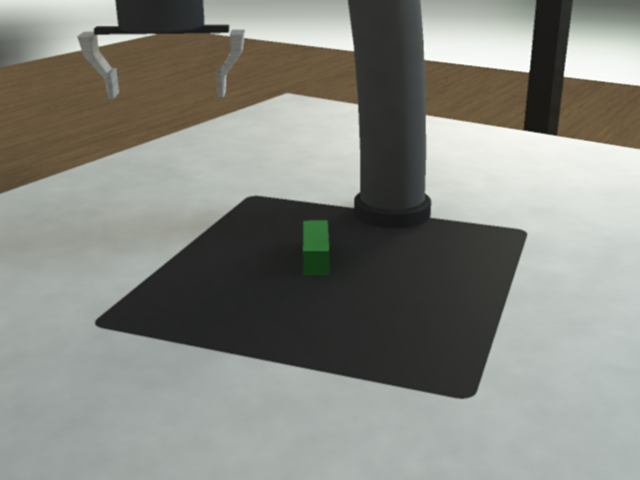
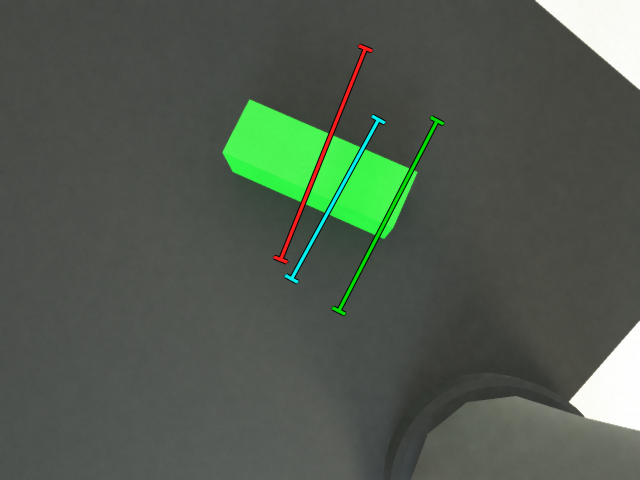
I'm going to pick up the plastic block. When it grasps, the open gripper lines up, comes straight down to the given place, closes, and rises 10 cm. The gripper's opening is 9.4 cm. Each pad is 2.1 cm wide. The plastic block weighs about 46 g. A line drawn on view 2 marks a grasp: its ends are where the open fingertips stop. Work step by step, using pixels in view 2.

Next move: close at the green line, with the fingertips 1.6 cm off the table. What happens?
Open fingertips: (338, 310) and (437, 120)
Way in: clear.
The fingers overlap it by 1.0 cm from their tips.
Width at the pads: 2.4 cm
Once gripped, the pads press on it head-on.
Weight: about 46 g
Center of mass: (319, 171), 3.3 cm horizontally from the middle of where it's gripped
The pads can hold that.
Answer: It's held firmly, and lifts cleanly.
